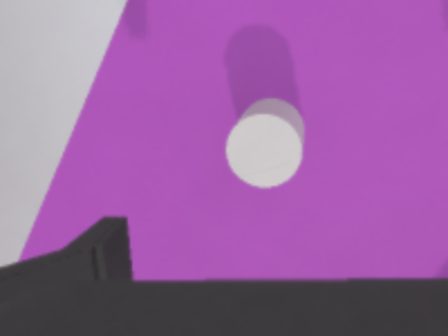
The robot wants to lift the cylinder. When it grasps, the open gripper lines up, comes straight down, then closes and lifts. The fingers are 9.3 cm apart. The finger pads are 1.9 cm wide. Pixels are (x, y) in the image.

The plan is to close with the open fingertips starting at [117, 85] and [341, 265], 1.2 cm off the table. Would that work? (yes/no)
no
